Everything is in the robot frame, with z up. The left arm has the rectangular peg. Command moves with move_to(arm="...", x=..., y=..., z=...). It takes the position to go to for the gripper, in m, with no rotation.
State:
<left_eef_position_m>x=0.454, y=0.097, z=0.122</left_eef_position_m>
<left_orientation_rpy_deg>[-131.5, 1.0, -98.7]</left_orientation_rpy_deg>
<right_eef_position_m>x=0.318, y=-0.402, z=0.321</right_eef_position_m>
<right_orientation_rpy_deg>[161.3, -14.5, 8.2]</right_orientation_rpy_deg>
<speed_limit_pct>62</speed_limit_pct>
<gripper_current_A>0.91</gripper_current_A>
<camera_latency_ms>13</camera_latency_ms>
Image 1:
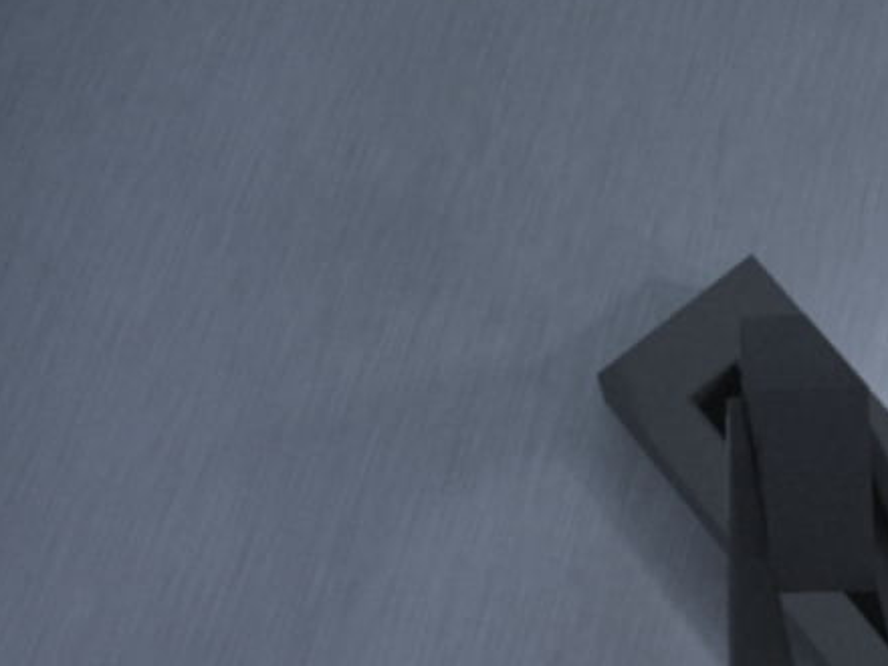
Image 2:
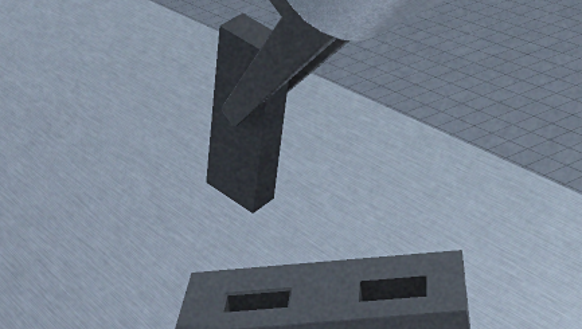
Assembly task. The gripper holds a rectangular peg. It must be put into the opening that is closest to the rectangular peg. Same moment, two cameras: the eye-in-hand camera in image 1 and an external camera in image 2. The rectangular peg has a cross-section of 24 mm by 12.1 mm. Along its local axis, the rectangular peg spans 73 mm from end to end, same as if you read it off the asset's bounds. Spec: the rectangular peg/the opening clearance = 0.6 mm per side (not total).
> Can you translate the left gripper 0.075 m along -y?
move_to(arm="left", x=0.454, y=0.022, z=0.122)
